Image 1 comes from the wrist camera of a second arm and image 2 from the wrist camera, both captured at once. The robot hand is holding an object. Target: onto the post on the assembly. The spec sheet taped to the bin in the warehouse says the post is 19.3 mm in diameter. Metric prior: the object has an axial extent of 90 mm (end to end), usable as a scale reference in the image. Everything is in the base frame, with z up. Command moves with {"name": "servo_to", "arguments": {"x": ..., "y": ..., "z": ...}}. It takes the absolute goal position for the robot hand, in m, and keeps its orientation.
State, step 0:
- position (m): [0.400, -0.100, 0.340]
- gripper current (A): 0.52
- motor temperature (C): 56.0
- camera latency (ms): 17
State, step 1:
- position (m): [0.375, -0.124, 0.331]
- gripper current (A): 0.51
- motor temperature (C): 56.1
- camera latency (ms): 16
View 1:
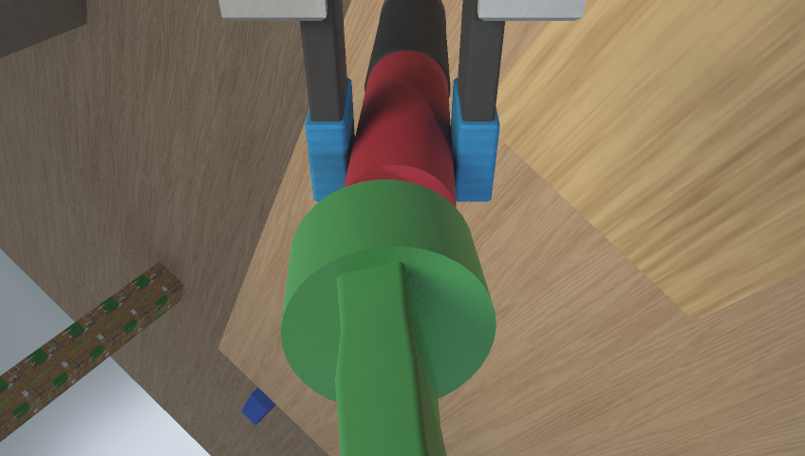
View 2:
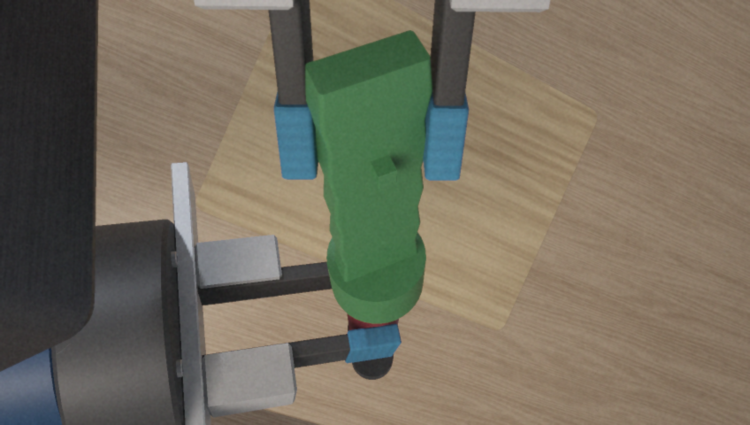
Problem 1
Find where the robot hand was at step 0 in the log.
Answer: [0.400, -0.100, 0.340]
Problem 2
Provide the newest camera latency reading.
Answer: 16 ms
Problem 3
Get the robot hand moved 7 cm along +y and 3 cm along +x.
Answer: {"name": "servo_to", "arguments": {"x": 0.405, "y": -0.054, "z": 0.331}}
